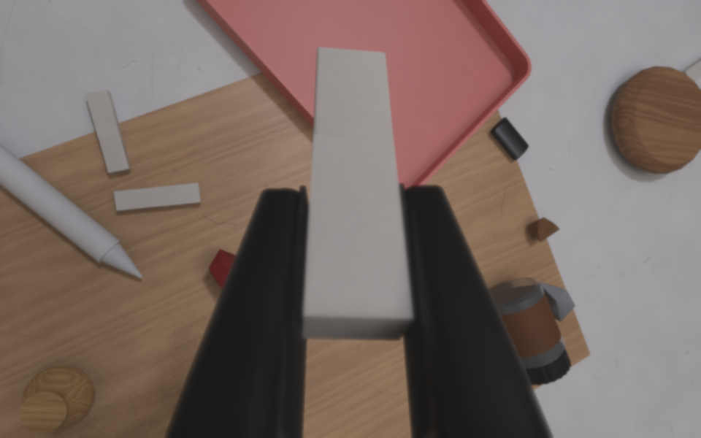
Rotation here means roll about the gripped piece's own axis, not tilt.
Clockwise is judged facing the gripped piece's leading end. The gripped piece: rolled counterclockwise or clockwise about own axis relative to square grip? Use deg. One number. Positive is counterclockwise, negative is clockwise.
+6.8

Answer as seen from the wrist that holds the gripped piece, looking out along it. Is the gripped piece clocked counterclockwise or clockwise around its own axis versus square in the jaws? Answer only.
Clockwise

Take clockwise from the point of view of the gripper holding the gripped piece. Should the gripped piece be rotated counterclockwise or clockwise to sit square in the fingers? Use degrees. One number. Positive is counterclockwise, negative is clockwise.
+6.8

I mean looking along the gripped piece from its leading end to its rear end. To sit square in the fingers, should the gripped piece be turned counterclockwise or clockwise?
Clockwise
